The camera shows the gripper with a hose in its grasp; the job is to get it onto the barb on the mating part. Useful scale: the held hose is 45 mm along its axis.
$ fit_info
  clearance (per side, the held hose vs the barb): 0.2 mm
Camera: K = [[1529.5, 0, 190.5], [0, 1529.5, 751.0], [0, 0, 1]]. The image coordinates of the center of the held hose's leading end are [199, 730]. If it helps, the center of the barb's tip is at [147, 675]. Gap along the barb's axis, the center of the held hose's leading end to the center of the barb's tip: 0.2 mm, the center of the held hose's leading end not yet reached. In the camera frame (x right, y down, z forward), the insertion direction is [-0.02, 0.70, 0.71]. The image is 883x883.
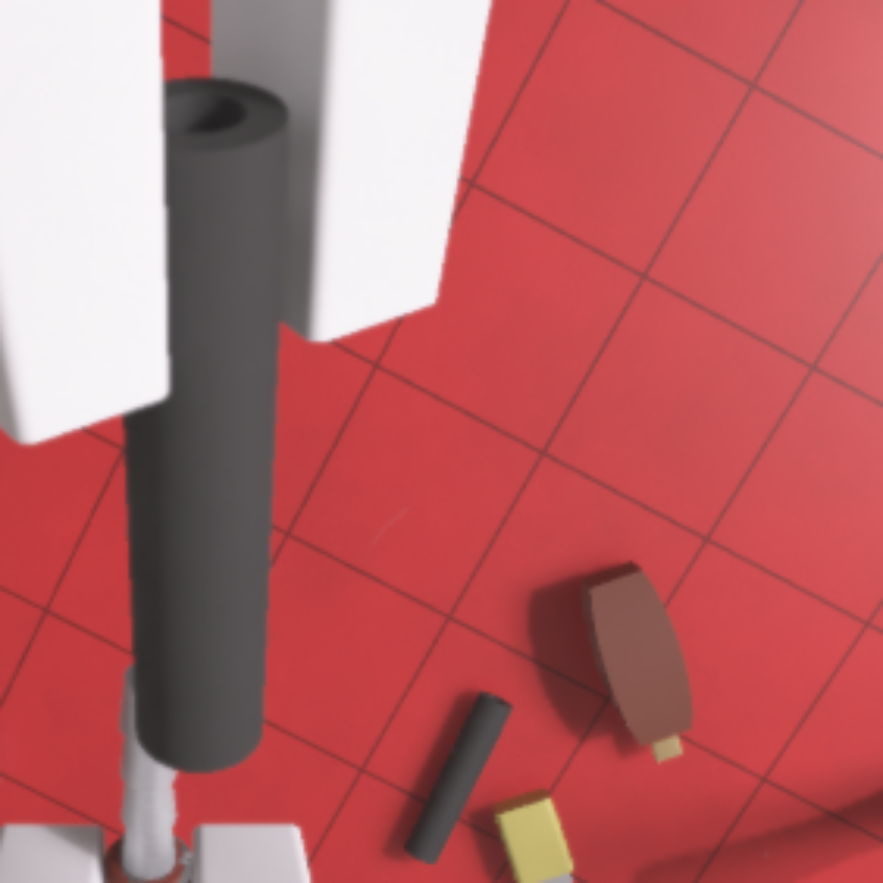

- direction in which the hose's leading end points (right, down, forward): [0.00, 0.70, 0.71]
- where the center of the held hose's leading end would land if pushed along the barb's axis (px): [199, 732]
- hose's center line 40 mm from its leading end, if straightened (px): [214, 211]

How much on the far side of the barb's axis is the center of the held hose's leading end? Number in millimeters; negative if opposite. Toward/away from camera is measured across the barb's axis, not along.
-6.2

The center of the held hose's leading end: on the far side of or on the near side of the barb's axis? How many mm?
near side, 6.2 mm

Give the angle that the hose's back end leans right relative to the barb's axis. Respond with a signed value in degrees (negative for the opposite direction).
-1

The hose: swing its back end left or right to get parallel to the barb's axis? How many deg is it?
right, 1°
